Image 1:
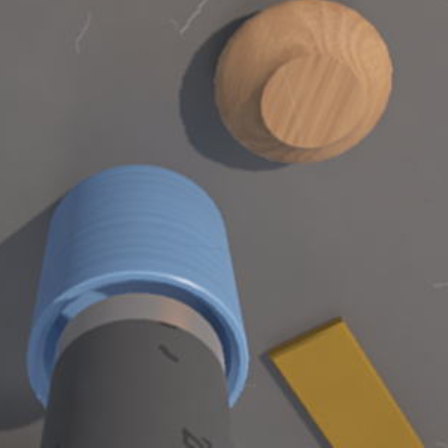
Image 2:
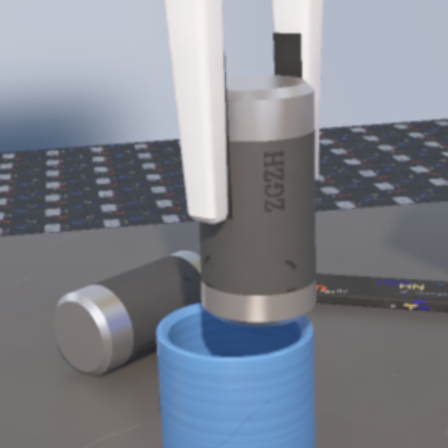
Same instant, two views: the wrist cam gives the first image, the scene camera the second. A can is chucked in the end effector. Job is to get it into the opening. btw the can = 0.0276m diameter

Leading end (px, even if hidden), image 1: [139, 354]
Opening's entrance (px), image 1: [137, 365]
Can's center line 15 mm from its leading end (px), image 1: [137, 423]
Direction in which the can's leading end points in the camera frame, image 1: [0.03, -0.38, 0.93]
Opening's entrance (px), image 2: [234, 326]
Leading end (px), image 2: [258, 308]
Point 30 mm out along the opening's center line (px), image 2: [229, 213]
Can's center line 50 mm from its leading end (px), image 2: [254, 107]
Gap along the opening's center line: 0.0070 m
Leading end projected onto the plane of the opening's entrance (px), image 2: [259, 334]
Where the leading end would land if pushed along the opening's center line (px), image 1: [138, 327]
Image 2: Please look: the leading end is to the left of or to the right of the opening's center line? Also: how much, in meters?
Right, 0.0062 m
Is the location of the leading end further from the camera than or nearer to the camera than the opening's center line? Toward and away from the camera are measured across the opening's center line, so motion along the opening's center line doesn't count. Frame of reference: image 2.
Nearer
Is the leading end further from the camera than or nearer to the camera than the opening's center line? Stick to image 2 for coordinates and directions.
Nearer
